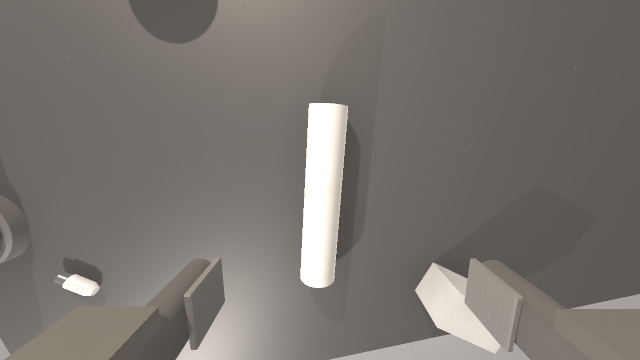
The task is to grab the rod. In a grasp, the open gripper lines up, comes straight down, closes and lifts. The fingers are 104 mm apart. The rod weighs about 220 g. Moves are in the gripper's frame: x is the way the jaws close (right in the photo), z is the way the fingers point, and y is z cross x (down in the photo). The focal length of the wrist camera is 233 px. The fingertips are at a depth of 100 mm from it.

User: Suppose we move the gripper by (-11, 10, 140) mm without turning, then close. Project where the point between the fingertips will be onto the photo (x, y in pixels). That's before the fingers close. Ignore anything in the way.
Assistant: (320, 204)

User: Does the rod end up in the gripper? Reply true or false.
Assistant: false
